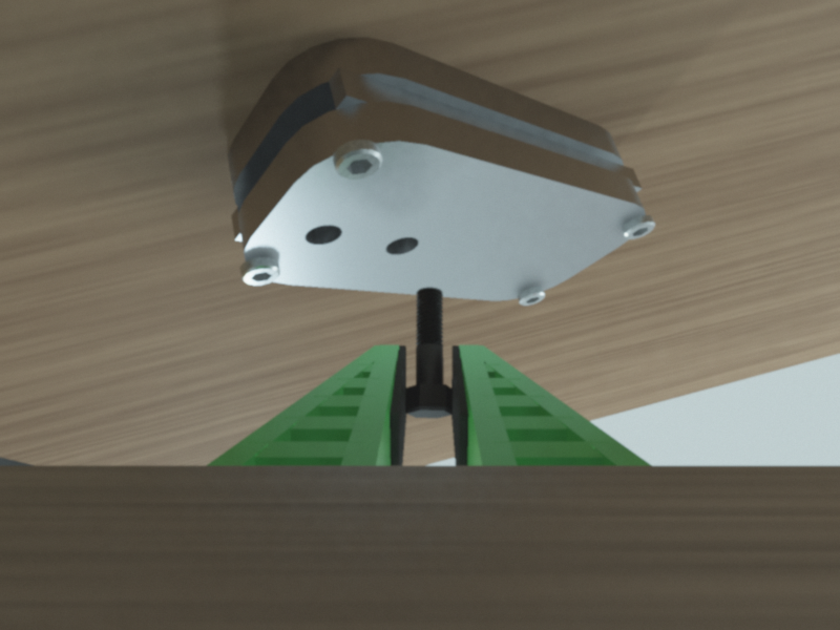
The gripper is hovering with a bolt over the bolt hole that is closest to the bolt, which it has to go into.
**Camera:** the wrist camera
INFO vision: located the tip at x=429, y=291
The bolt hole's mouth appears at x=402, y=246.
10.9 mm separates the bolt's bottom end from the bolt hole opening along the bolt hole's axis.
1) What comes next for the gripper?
Tilt the bolt's tail end 15° right, pivoting on its tip. Shift the bolt 2.6 mm left and 0.5 mm away from the camera. Then push it straight in.
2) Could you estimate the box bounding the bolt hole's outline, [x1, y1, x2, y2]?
[385, 237, 418, 254]
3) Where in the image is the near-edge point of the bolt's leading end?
x=428, y=286
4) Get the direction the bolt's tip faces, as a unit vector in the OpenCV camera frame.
[0.00, -0.94, 0.35]
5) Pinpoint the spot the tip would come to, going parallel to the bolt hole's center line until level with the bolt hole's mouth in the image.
x=415, y=241
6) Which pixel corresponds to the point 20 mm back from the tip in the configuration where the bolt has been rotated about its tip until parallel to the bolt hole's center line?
x=459, y=394
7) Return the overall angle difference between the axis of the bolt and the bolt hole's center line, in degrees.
15°
